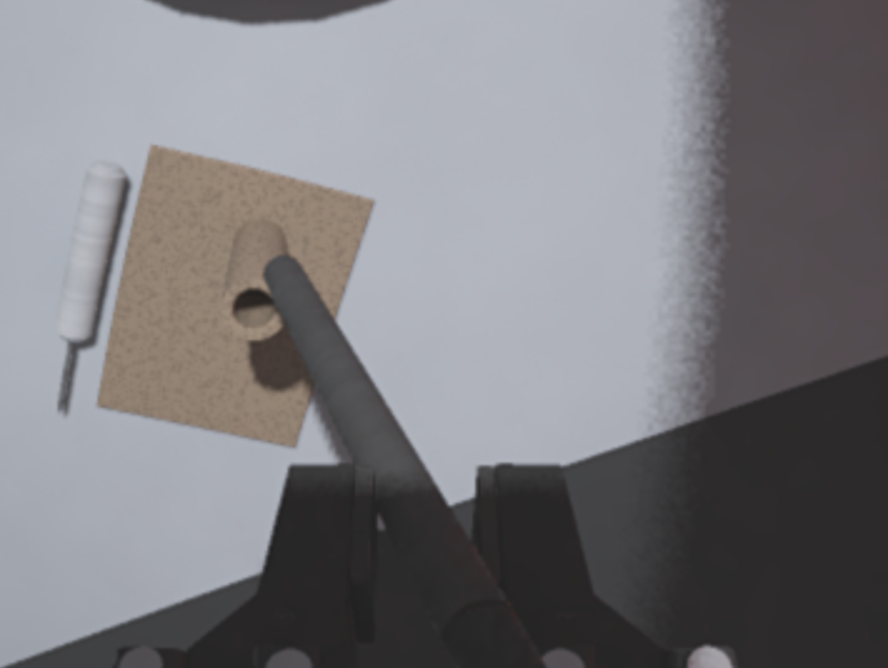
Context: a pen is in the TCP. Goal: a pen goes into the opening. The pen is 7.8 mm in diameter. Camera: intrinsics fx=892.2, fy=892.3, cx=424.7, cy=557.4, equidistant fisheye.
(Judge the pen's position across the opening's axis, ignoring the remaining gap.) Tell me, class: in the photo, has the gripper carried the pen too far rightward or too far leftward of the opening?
It has carried it too far rightward.
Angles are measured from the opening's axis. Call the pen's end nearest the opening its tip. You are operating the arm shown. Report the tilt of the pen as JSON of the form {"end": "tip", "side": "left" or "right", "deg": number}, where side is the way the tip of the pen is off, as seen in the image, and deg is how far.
{"end": "tip", "side": "left", "deg": 11}
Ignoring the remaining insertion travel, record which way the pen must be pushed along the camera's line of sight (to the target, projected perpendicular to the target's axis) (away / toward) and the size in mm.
Away, 13 mm
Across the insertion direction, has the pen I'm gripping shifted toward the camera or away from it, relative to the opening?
It has shifted toward the camera.
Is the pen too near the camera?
Yes
